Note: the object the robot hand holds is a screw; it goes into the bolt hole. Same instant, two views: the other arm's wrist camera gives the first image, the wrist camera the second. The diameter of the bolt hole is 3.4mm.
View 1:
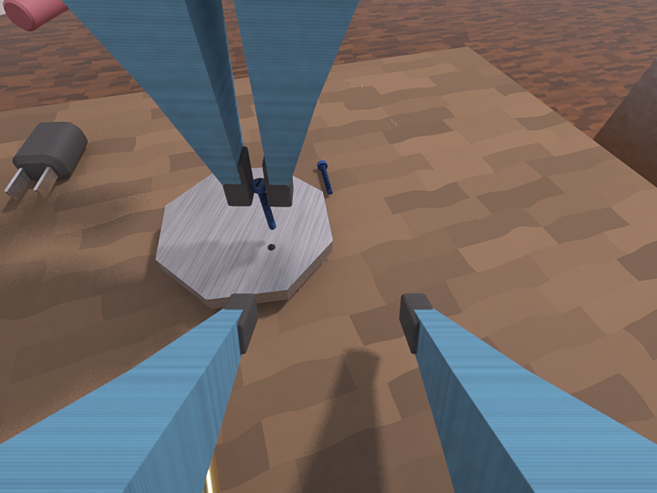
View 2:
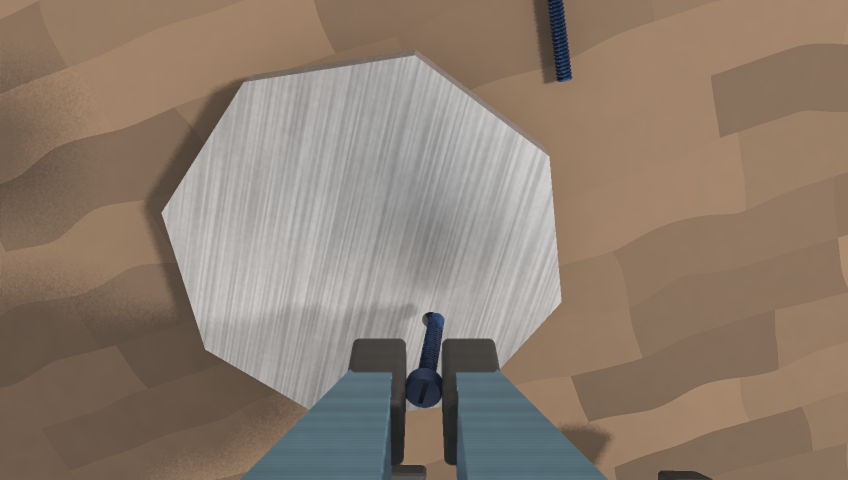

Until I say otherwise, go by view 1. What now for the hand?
Swing the screw's back end 6 degrees right and 2 degrees closer to the camera, pivoting on its leading end. Move the screw 1.9 mm left and 3.9 mm closer to the camera. Then slide it straight in.
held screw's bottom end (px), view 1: (272, 227)
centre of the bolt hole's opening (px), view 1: (271, 247)
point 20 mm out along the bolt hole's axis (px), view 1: (265, 213)
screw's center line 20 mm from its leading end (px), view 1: (260, 189)
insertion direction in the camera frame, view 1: [-0.03, 0.60, 0.80]
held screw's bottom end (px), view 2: (436, 319)
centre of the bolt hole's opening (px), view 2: (430, 319)
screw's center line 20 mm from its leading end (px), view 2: (425, 381)
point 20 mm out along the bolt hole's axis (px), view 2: (431, 379)
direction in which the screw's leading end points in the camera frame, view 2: [0.10, -0.37, 0.92]
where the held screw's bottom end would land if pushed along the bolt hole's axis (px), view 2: (435, 300)
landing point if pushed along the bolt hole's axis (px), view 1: (274, 238)
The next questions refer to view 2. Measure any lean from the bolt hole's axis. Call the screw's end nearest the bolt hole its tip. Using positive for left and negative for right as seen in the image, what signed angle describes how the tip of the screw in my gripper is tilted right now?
-6°
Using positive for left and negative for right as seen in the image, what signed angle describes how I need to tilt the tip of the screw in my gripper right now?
6°
